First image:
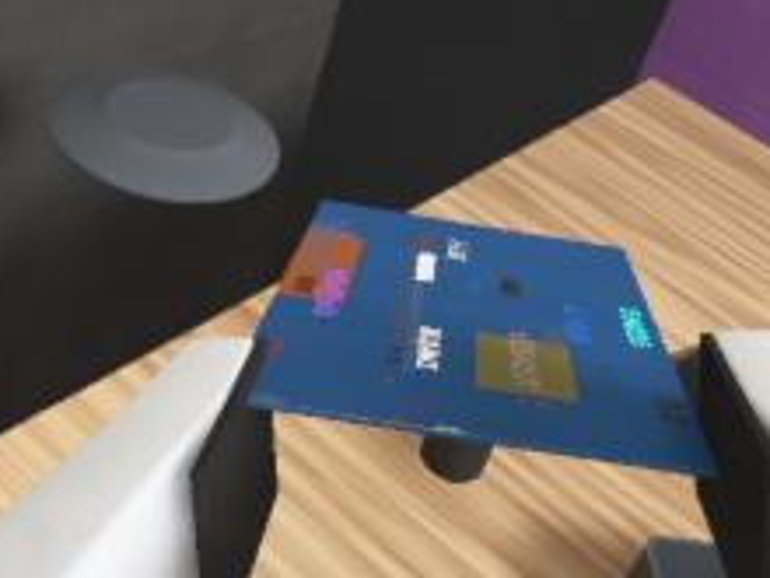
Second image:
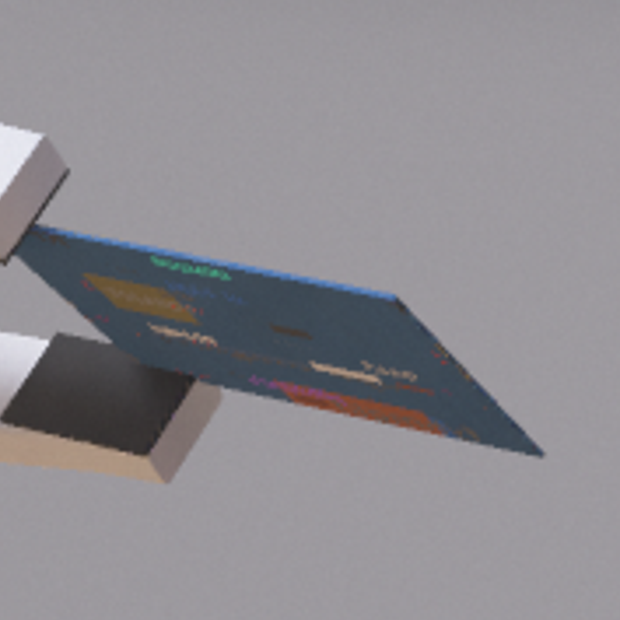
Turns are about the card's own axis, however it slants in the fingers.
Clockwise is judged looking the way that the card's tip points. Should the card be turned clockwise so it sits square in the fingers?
no

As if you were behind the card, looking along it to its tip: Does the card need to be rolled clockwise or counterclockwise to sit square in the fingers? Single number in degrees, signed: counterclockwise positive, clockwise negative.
10.4
